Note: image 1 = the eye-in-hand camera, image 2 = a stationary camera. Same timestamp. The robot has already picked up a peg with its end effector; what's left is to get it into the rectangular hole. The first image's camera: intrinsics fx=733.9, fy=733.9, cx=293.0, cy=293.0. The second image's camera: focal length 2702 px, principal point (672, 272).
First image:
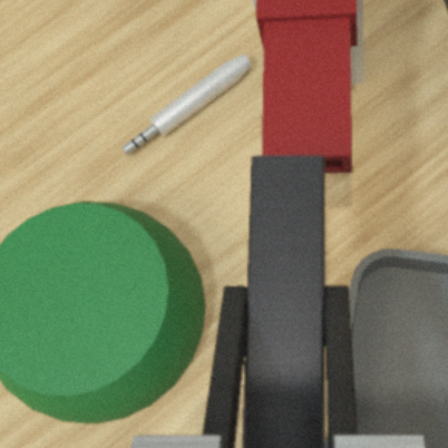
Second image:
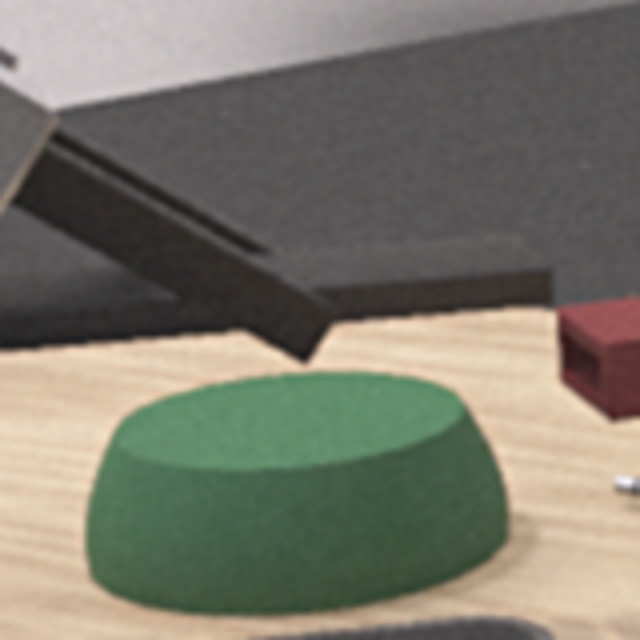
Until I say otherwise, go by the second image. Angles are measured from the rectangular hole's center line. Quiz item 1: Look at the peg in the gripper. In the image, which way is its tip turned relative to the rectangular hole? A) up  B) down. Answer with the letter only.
B

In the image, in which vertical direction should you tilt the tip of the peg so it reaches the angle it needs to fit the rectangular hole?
Up

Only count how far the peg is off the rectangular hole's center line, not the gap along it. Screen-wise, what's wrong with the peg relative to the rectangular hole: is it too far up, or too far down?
It's too far up on the screen.

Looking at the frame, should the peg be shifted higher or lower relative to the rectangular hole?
Lower

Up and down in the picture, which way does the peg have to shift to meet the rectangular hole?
Down
